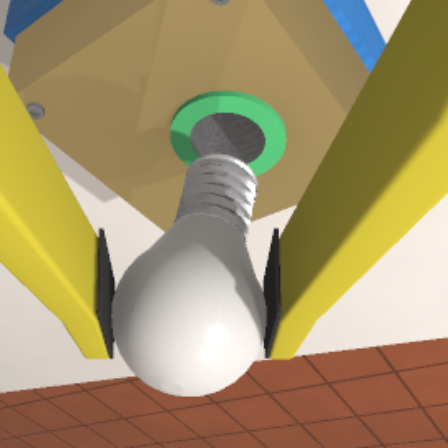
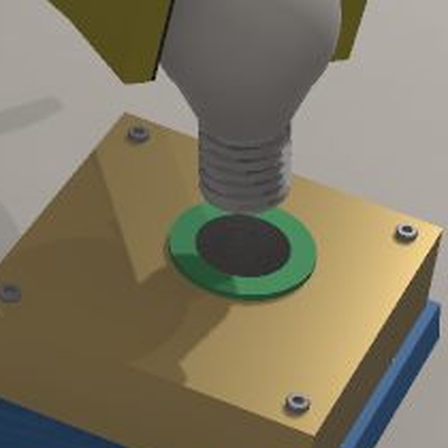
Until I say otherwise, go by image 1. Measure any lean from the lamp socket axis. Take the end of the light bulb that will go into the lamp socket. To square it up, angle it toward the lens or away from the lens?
Toward the lens
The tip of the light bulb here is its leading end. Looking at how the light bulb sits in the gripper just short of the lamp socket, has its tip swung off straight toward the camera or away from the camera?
Its tip has swung 3° away from the camera.
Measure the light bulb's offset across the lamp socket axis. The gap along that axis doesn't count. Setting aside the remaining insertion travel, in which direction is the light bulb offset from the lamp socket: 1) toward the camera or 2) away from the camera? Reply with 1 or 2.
1
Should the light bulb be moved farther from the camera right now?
Yes
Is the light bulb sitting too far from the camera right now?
No
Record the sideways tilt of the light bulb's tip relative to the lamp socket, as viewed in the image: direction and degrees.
Right, 6°
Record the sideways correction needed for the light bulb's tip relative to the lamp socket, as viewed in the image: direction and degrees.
Left, 6°
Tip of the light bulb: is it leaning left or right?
Right.
